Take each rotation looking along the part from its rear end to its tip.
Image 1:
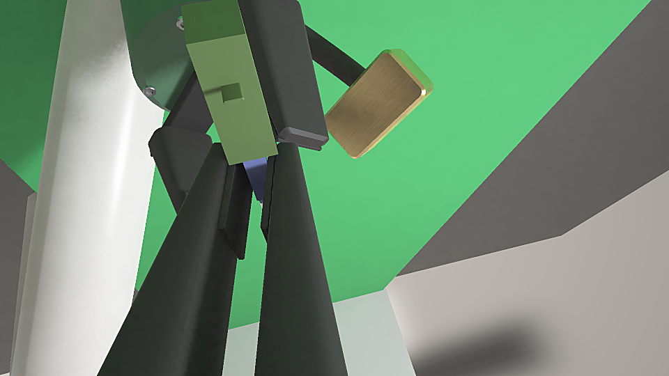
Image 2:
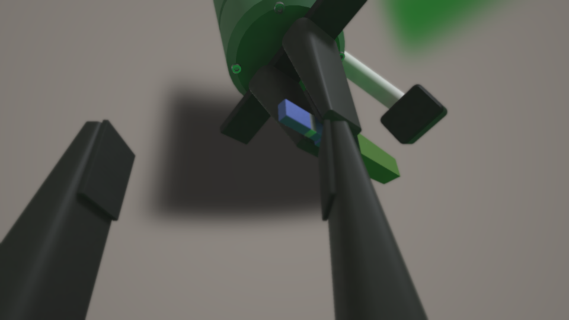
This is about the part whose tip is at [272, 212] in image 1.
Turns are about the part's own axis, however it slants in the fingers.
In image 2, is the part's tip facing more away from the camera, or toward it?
Toward
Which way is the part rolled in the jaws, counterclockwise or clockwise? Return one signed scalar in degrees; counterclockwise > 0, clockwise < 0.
16
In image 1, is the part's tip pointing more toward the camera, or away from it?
Away
